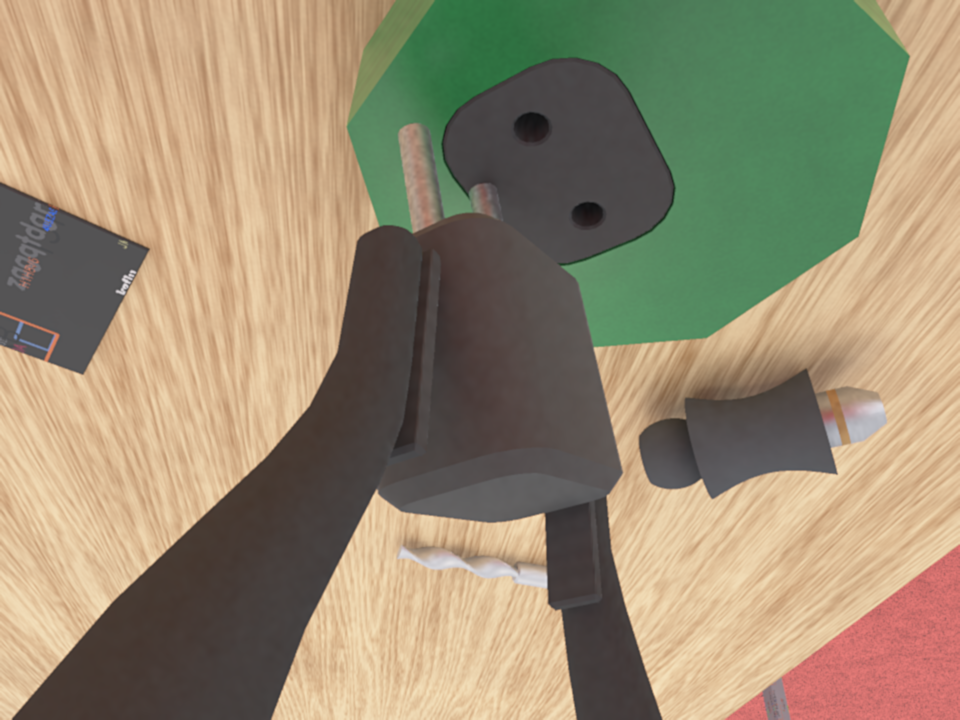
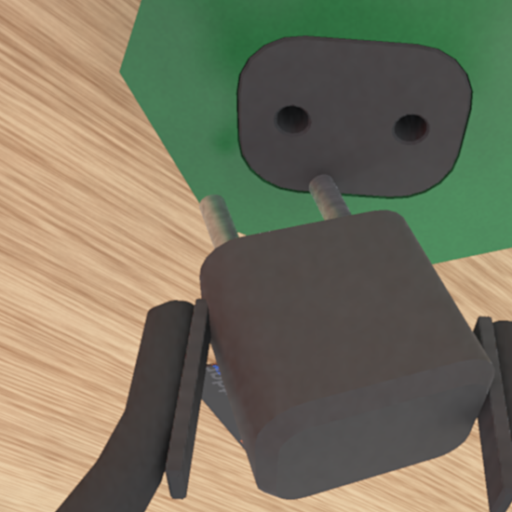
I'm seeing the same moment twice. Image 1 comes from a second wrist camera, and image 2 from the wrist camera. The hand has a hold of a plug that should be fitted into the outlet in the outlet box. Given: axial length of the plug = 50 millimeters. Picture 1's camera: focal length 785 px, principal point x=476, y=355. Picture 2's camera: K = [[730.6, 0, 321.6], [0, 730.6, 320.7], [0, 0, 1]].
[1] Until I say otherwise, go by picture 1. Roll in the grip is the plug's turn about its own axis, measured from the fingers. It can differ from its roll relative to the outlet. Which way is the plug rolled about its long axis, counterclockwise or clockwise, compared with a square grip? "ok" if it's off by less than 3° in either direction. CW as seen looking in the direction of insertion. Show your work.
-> Across its tip, its midline runs from x=438, y=167 to x=462, y=155
Square in the fingers, that would run from x=438, y=167 to x=462, y=155
So it's rolled about 0°
Answer: ok
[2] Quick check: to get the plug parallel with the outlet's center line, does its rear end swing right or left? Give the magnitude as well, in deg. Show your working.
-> Tip at x=450, y=161
50 mm back along its center line: x=511, y=499
If it were straight, that would be at x=428, y=453
The difference has a component of 76.7 px right
At about 8.74 px/mm, that's 76.7 / 8.74 = 8.8 mm
Its rear end leans asin(8.8 / 50) = 10° that way, so its tip points left
Answer: left, 10°
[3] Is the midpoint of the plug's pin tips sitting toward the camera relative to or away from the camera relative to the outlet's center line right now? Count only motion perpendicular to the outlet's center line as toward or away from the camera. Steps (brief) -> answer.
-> Picture 1: tip at x=450, y=161, outlet at x=560, y=174
Picture 2: tip at x=266, y=192, outlet at x=351, y=125
Let g be the gap along the axis, d the offset away from picture 1's camera, and s the offset to the right in picture 1
s ≈ -16.6 mm
In picture 1 it looks -3.4 mm out along the axis: 0.61 g + 0.79 d + 0.09 s = -3.4
In picture 2 it looks -14.3 mm across the axis (right is positive): 0.81 d + 0.58 s = -14.3
Solving: g = 4.3 mm, d = -5.8 mm
Answer: toward
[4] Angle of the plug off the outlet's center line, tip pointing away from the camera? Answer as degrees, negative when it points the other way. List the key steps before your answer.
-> If it were straight, the plug would be seen about 37° from end-on
It's seen about 55° from end-on
Its rear end leans 55 - 37 = 18° away from the camera, so its tip points toward the camera
Answer: -18
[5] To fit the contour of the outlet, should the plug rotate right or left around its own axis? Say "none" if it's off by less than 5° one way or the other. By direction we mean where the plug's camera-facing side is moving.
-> none
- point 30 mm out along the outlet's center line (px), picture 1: x=571, y=319
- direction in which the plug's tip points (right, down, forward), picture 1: [-0.16, -0.92, 0.36]
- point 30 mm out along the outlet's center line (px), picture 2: x=352, y=259
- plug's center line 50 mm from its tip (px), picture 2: x=380, y=442
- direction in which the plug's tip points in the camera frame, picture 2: [-0.34, -0.74, 0.58]
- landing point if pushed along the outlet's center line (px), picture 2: x=268, y=176
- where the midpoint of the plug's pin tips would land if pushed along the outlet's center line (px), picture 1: x=451, y=144
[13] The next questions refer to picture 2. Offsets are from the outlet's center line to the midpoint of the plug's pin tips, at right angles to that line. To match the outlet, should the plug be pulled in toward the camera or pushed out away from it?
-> Pulled in
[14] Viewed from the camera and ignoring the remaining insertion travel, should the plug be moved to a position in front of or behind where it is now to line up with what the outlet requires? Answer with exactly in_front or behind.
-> in_front
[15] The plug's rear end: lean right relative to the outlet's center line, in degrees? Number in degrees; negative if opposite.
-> 21
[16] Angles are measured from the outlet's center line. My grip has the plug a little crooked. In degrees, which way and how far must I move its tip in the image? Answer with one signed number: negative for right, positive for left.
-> -21°
